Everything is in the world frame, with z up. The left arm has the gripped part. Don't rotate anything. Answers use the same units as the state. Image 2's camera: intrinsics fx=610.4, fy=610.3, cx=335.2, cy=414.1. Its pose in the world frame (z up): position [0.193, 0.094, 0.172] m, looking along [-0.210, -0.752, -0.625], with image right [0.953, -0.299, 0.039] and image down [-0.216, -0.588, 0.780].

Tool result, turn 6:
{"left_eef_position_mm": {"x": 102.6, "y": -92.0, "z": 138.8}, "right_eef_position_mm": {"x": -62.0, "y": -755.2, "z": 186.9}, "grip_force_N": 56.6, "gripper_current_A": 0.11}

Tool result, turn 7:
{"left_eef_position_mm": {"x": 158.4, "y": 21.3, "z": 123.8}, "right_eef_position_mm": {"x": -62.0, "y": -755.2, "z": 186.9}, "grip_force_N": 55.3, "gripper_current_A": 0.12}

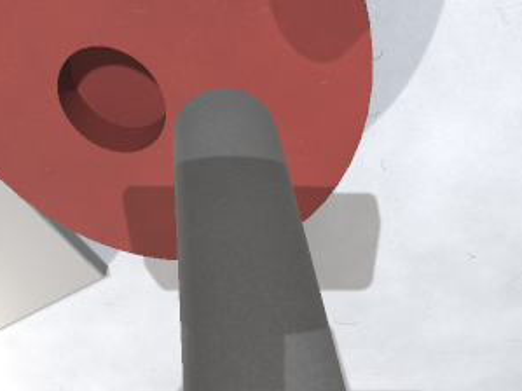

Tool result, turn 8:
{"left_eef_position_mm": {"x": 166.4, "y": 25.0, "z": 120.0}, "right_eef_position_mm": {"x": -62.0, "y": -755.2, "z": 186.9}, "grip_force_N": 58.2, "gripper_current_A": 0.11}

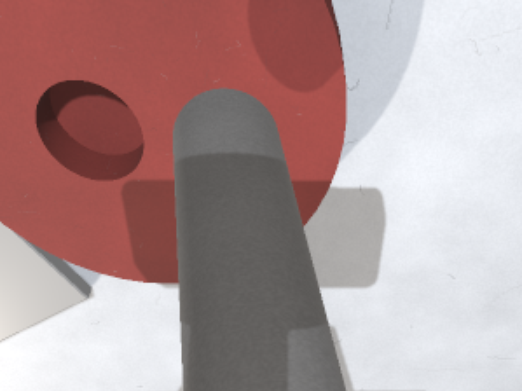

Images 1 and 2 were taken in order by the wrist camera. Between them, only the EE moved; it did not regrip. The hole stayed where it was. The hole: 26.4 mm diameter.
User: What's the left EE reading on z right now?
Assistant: 120.0 mm
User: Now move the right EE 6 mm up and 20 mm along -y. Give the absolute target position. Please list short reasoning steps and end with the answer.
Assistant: Now at {"x": -62.0, "y": -755.2, "z": 186.9}
Move by {"x": 0.0, "y": -20.0, "z": 6.0}
x: -62.0 + 0.0 = -62.0
y: -755.2 - 20.0 = -775.2
z: 186.9 + 6.0 = 192.9
Answer: {"x": -62.0, "y": -775.2, "z": 192.9}
